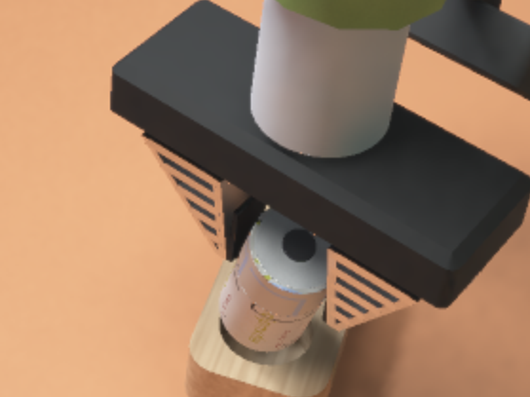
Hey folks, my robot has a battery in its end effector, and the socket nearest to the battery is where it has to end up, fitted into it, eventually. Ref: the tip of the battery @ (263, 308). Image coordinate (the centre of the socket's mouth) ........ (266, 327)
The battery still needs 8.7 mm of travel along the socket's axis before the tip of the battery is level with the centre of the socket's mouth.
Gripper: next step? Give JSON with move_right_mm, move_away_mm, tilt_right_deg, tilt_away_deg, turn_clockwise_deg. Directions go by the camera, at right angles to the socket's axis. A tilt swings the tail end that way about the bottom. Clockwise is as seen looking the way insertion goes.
{"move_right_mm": 2.0, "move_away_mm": -1.3, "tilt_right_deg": -8, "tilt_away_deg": 20, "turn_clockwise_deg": 0}
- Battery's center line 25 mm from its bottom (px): (277, 284)
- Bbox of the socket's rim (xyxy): [219, 290, 312, 365]
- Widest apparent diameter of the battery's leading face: 92 px
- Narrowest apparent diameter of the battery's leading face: 84 px
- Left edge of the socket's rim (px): (219, 318)
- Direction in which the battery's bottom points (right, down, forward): [-0.13, 0.49, 0.86]
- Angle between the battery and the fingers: 21°
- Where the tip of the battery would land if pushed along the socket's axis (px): (261, 323)
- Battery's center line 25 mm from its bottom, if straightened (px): (271, 261)
